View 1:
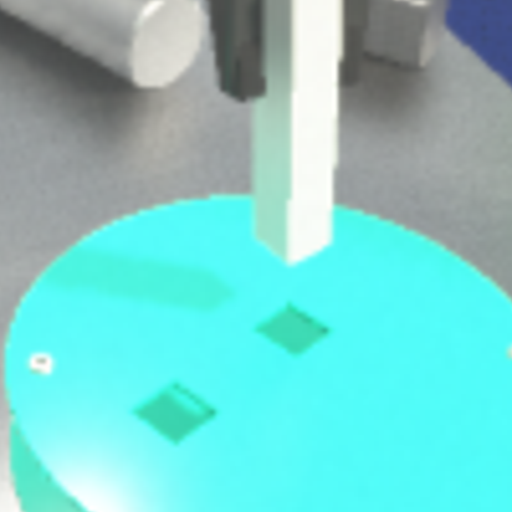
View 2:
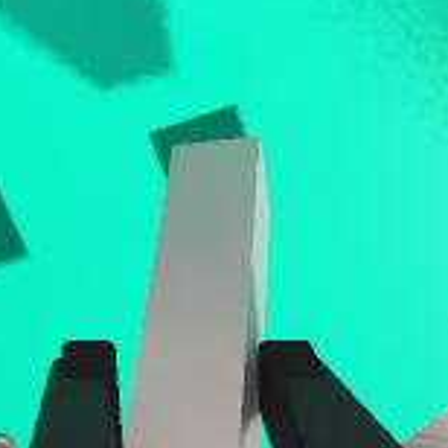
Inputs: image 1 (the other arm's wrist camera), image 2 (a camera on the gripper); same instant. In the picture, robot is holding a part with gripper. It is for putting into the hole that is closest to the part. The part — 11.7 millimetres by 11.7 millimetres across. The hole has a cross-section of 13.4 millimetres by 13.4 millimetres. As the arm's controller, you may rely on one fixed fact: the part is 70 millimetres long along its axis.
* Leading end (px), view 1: (291,241)
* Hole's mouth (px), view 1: (292,327)
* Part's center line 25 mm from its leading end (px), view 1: (294,150)
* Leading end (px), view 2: (222,177)
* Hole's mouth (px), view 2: (204,158)
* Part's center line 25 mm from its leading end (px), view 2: (211,276)
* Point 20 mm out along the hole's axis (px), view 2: (211,223)
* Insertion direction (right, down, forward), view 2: [0.06, -0.54, 0.84]
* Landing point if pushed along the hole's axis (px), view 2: (214,118)
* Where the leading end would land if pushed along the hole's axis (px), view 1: (281,308)

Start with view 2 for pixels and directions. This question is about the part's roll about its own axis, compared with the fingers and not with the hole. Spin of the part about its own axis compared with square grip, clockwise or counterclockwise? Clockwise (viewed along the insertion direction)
Counterclockwise

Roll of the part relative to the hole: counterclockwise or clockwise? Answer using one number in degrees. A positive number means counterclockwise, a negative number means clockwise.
-10.0

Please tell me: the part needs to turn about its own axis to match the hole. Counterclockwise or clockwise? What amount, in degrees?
10.0° counterclockwise

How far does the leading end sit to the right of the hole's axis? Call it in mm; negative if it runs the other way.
2.2

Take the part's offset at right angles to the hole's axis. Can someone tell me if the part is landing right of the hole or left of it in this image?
It's landing right of it.

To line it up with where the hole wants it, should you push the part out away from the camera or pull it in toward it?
Push out

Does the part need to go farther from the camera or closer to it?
Farther from the camera, by 6.5 mm.

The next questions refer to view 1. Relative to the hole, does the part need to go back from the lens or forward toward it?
Forward toward the lens, 6.2 mm.

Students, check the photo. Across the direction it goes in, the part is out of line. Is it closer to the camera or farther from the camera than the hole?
Farther
